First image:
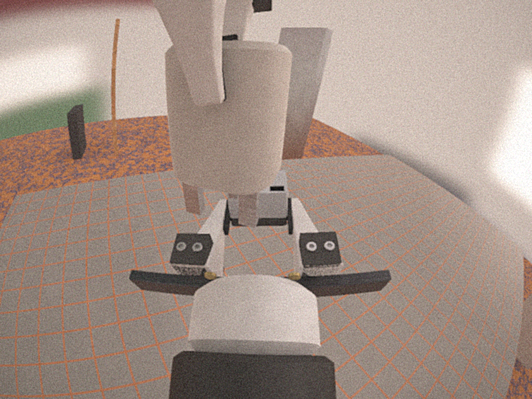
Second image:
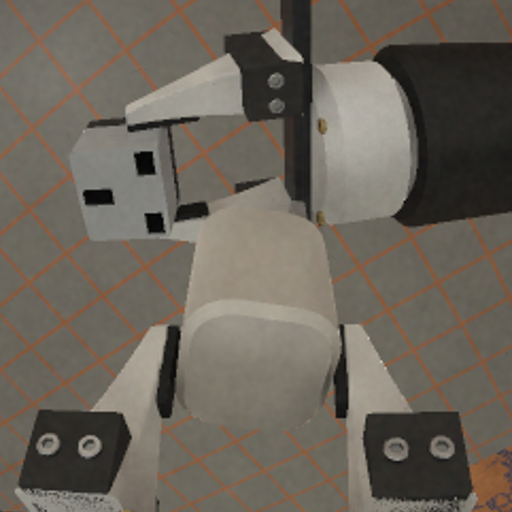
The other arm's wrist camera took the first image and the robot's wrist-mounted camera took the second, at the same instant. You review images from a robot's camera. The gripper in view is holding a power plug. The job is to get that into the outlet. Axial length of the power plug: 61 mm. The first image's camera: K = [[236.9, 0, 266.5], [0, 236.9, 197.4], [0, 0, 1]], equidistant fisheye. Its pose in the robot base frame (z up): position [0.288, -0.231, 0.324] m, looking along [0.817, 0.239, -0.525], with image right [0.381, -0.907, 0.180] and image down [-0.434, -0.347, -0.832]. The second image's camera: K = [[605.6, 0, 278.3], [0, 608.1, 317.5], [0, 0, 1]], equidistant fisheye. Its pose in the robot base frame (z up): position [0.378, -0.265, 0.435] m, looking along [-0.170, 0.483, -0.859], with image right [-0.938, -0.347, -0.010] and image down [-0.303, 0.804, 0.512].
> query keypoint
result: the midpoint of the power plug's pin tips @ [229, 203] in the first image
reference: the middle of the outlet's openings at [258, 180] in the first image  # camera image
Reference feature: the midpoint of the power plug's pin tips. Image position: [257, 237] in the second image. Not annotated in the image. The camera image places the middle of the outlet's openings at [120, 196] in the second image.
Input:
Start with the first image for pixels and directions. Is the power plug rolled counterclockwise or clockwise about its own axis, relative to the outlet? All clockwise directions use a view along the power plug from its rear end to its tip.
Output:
Clockwise
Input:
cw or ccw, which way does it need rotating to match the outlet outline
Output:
ccw
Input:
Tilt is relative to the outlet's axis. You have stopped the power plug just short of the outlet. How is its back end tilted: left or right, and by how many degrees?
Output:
Right, 6°
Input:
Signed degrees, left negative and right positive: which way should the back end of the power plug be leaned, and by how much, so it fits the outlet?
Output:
-6°
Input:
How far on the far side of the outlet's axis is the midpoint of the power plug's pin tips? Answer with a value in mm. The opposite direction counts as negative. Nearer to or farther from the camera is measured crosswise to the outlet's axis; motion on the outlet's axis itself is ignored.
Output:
-41.3
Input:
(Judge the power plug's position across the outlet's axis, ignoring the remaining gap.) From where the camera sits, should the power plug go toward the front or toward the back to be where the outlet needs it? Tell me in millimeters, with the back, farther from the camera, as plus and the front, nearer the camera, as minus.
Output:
+41.3 mm
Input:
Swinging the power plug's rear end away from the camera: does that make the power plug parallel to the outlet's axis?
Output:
Yes
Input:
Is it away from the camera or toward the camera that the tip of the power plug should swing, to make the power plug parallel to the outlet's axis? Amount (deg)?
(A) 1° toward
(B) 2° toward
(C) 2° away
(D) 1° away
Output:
B
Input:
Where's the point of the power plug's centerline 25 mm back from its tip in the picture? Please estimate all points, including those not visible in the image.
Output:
[229, 146]
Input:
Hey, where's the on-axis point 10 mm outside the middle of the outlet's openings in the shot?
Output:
[257, 165]
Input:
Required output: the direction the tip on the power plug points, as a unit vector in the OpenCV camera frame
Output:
[-0.07, 0.83, 0.56]
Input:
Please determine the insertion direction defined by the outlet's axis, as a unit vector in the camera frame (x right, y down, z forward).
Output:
[0.03, 0.85, 0.53]
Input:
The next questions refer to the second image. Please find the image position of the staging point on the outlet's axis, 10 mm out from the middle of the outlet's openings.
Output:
[114, 213]
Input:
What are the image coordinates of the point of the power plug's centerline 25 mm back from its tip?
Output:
[256, 284]
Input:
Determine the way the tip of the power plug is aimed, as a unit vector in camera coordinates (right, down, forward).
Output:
[-0.02, -0.60, 0.80]
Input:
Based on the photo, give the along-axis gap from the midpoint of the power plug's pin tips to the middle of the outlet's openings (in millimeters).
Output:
12.6
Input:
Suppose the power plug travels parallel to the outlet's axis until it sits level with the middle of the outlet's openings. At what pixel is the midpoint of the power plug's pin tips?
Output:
[258, 214]
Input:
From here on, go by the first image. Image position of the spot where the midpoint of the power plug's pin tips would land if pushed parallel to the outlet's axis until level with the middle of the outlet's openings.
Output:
[233, 227]
